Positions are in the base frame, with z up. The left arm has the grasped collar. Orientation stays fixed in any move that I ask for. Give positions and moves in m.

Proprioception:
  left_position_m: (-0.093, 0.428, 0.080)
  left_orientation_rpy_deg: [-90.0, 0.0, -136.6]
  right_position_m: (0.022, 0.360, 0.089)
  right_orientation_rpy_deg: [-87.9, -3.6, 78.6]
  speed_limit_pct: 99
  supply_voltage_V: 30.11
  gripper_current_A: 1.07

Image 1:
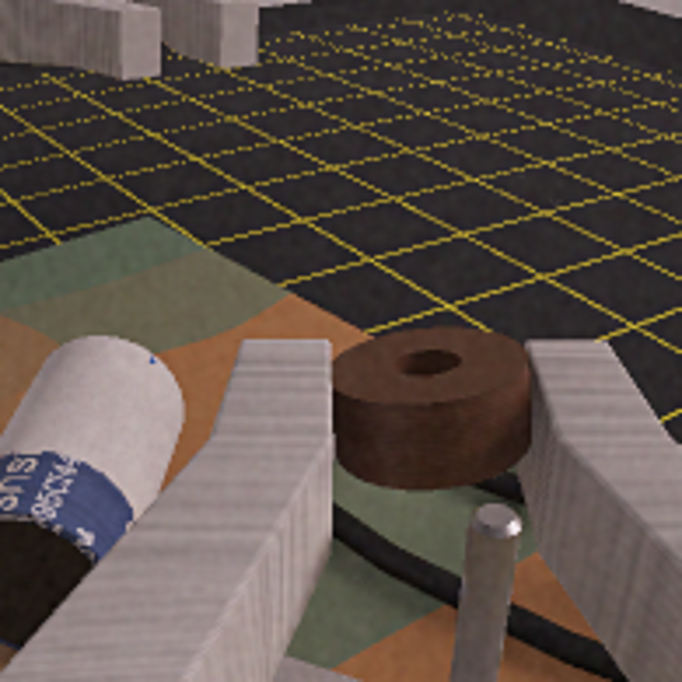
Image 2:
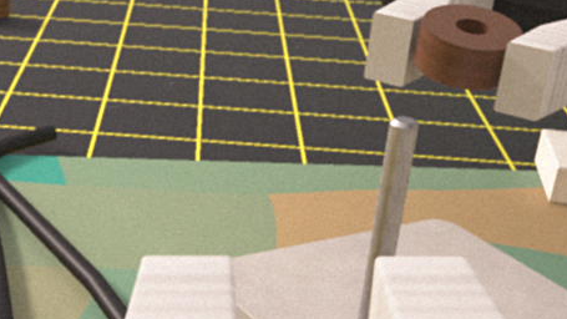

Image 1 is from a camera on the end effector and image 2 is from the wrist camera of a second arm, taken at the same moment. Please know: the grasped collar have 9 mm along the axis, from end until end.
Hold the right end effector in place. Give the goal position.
(0.022, 0.360, 0.089)
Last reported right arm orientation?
[-87.9, -3.6, 78.6]
